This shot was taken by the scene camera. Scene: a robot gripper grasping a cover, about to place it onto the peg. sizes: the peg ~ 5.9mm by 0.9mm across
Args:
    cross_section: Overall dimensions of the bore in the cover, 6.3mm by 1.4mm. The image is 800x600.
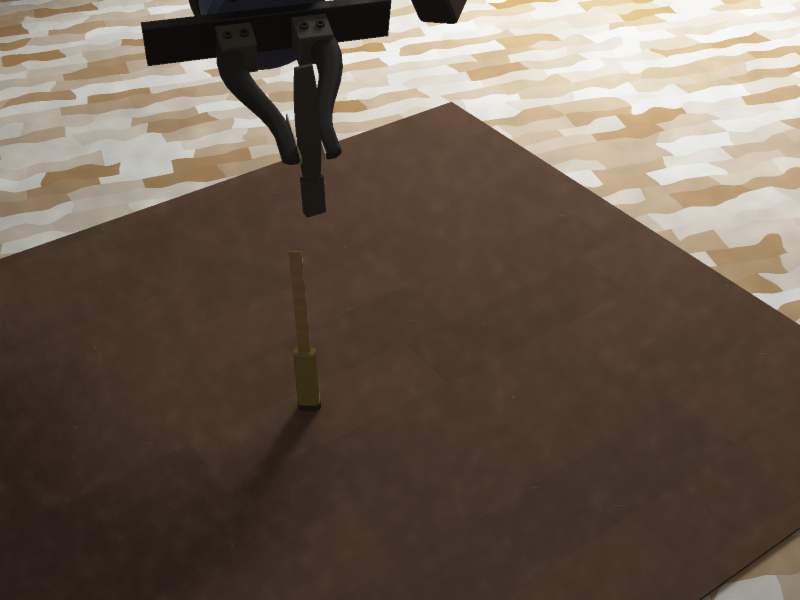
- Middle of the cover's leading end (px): (314, 212)

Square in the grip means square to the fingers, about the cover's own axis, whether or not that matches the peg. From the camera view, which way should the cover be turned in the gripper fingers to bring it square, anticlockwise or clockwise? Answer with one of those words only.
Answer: clockwise

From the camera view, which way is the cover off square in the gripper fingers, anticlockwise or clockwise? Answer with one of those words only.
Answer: anticlockwise

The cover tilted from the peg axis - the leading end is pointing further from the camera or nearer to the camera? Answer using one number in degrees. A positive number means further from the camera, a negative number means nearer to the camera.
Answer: 0.0

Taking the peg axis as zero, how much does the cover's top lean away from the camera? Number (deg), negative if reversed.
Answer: 0.0
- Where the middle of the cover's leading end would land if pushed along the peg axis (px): (314, 213)

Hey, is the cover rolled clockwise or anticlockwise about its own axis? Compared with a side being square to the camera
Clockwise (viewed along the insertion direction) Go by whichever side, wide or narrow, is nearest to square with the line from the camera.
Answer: Anticlockwise

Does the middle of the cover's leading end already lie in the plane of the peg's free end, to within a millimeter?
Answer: Yes
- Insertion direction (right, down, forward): [0.01, 0.78, 0.63]
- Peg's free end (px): (295, 251)
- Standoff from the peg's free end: 0.02 cm

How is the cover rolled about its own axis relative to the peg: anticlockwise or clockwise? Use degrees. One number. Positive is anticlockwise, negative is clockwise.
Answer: 32.0

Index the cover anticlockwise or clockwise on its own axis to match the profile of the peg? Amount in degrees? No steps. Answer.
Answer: 32.0° clockwise

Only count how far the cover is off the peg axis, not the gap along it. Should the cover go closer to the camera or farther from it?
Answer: Closer

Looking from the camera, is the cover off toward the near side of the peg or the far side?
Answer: Far side
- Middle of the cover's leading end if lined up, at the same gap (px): (295, 250)
